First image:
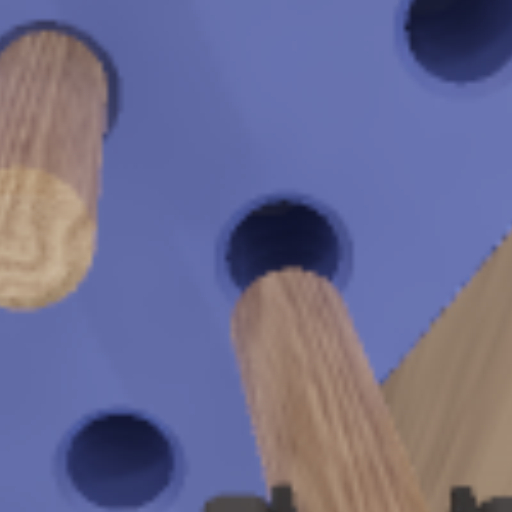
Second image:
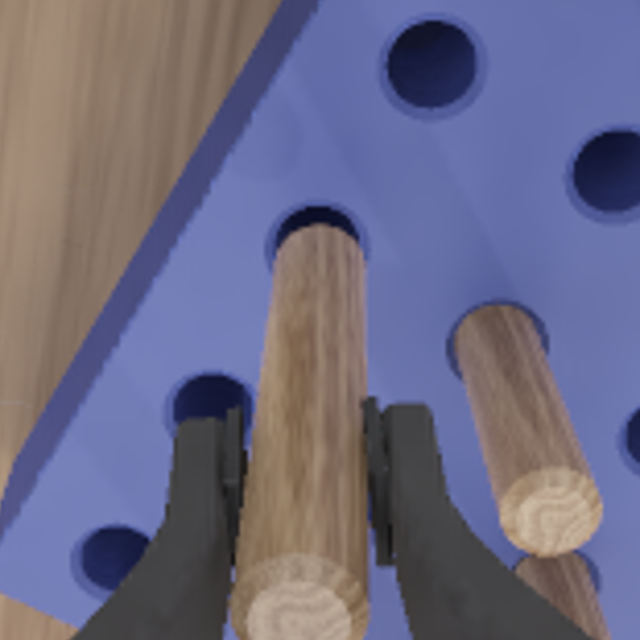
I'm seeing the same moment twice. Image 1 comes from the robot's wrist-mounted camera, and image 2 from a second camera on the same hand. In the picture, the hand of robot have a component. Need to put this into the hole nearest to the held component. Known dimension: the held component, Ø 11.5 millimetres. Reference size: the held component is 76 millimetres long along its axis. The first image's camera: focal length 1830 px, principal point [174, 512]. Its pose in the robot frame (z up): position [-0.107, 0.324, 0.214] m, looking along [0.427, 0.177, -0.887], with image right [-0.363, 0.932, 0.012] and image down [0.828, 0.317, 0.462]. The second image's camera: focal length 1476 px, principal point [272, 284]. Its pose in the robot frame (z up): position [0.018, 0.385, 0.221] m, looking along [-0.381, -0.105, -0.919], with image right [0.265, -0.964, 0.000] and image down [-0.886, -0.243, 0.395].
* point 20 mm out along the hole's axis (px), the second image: [322, 310]
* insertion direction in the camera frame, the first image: [-0.01, -0.46, 0.89]
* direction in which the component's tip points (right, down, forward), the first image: [-0.06, -0.46, 0.88]
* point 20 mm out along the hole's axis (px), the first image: [298, 333]
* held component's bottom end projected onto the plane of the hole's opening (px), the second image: [318, 233]
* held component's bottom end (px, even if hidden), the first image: [287, 319]
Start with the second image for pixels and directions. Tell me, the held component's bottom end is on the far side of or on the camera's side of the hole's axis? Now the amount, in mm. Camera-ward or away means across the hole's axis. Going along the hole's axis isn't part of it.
camera's side, 2.4 mm
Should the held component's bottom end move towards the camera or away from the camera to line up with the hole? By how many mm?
away, 2.4 mm
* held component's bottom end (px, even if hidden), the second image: [320, 262]
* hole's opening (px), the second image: [317, 249]
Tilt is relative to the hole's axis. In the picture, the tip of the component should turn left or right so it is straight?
left
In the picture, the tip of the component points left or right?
right
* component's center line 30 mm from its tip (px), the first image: [330, 453]
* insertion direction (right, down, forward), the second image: [0.00, -0.40, 0.92]
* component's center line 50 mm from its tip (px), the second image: [308, 459]
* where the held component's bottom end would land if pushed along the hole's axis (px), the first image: [280, 282]
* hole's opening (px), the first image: [284, 260]
